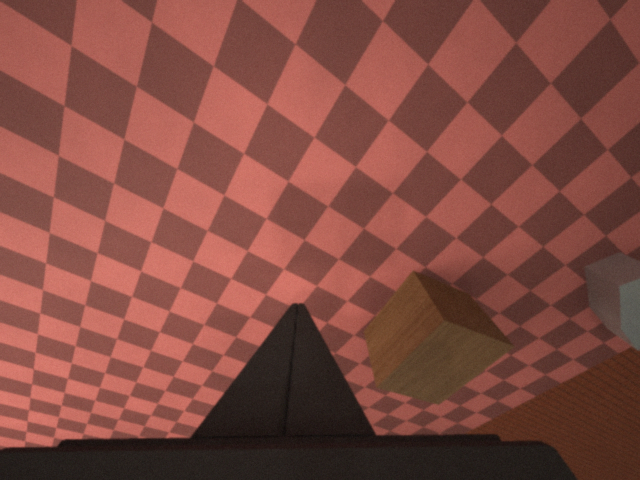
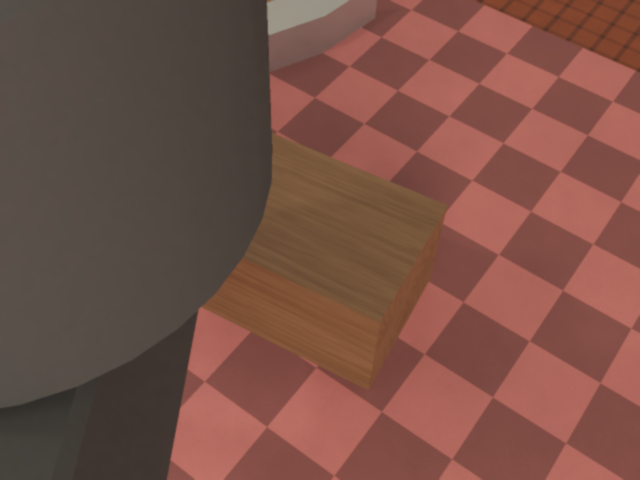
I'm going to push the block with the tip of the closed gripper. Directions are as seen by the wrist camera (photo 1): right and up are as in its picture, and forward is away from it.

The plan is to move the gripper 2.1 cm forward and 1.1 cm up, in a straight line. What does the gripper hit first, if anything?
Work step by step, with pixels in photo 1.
Path of the gripper's tip: [298, 305] to [300, 278]
Height above the table: 3.3 cm to 0.9 cm
Nothing is in the way.
Answer: Nothing

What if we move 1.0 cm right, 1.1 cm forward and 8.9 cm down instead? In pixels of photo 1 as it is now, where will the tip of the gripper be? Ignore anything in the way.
[316, 448]

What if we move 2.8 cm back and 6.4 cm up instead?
[292, 175]

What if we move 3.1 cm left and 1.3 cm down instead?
[241, 329]
